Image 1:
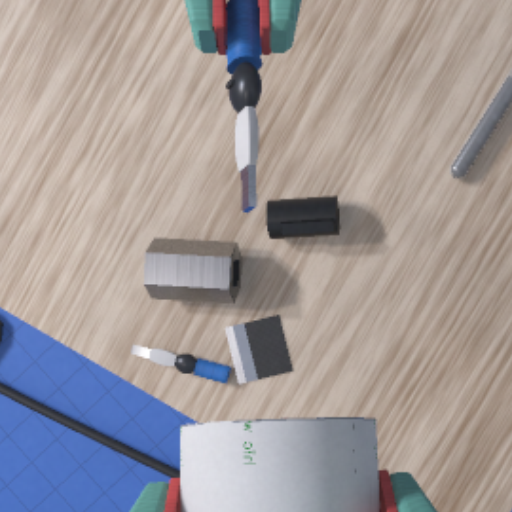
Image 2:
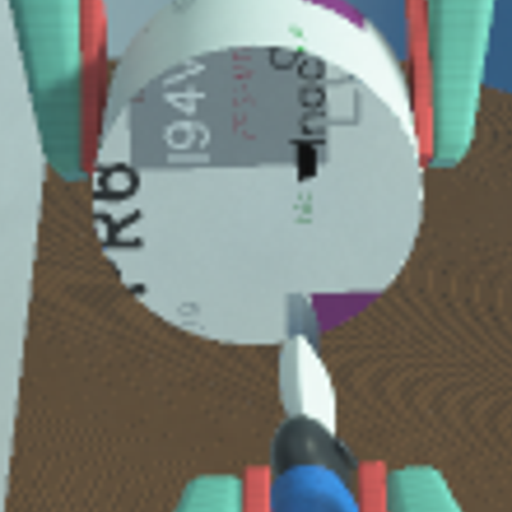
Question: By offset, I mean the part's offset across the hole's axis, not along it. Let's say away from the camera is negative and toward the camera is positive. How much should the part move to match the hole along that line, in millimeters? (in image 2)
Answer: -4 mm
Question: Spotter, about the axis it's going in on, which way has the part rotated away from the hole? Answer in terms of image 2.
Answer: Counterclockwise
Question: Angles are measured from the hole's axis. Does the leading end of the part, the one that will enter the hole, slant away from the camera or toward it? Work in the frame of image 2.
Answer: toward
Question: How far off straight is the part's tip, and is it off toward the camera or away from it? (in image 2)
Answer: 4°, toward the camera
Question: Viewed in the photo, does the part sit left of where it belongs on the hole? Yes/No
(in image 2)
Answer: Yes
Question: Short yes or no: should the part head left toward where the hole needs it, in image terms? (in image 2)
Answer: No
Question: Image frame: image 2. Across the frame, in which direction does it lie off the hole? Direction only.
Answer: left
